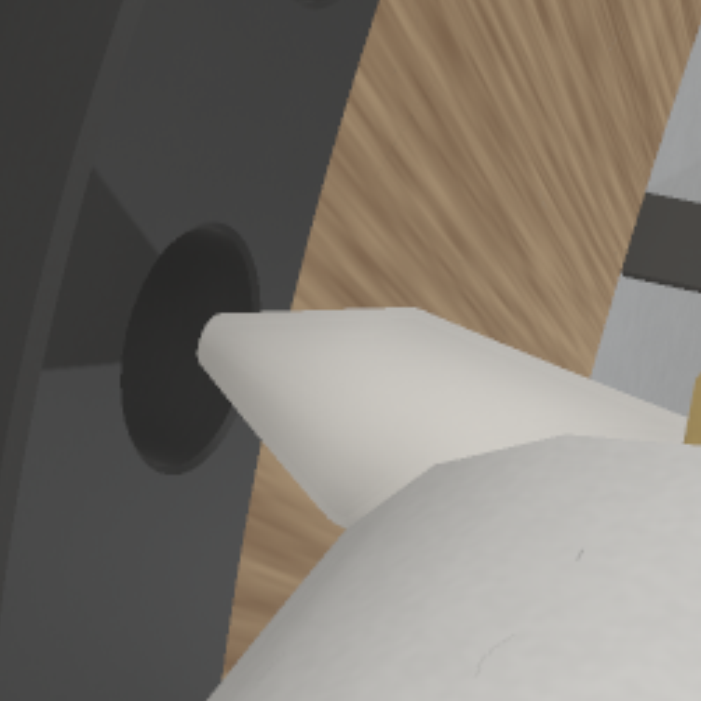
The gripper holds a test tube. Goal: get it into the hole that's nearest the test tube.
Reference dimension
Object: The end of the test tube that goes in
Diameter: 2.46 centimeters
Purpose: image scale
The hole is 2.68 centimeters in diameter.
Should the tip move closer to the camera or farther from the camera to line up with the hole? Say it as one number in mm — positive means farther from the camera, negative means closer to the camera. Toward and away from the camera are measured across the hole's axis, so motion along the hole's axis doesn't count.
-0.4

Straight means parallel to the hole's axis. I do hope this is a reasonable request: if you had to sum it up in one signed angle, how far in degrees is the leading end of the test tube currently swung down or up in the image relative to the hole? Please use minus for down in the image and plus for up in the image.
+8°

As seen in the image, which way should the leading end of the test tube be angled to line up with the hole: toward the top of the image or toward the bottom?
bottom

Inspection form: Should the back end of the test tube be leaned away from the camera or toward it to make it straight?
The back end should be leaned 4° toward the camera.

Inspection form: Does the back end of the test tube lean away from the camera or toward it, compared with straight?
The back end leans 4° away from the camera.

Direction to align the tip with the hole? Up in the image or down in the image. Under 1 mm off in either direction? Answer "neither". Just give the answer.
down

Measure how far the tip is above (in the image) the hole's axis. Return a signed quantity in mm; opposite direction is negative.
1.5

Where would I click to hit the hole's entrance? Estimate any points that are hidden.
(195, 349)

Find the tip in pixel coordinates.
(212, 339)

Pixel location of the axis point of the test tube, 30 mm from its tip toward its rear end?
(441, 444)

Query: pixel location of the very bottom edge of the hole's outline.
(169, 468)

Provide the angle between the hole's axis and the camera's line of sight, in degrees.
57 degrees

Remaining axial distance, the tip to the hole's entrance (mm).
1.8 mm

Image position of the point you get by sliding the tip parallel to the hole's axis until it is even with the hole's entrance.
(200, 336)
